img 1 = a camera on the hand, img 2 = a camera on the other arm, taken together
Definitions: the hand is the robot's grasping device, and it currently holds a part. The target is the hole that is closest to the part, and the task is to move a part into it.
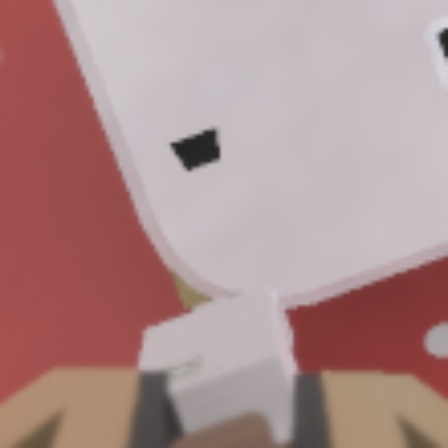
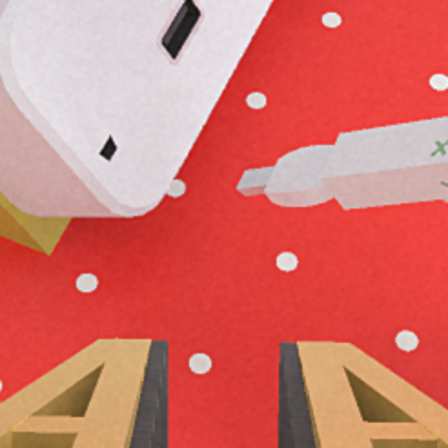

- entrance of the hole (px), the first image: (198, 150)
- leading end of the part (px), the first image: (223, 312)
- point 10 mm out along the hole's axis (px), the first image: (196, 170)
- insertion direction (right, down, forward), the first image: [0.05, -0.18, 0.98]
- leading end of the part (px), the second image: (244, 184)
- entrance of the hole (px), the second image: (109, 149)
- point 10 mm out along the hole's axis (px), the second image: (150, 147)
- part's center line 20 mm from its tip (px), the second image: (340, 171)
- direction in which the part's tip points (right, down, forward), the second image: [-0.71, 0.08, 0.70]
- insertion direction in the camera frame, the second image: [-0.74, 0.00, 0.68]
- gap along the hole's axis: 25 mm
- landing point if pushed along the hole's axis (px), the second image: (134, 186)
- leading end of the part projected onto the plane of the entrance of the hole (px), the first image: (224, 244)
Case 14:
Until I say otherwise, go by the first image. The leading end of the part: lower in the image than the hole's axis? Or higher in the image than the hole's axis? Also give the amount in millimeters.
lower, 9 mm
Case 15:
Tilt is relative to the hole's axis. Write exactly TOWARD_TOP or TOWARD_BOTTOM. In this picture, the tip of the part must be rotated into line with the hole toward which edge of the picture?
TOWARD_TOP
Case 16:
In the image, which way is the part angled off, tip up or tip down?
Tip down
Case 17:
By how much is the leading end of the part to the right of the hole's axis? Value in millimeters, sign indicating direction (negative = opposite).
3
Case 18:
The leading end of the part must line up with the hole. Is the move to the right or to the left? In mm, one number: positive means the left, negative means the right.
3
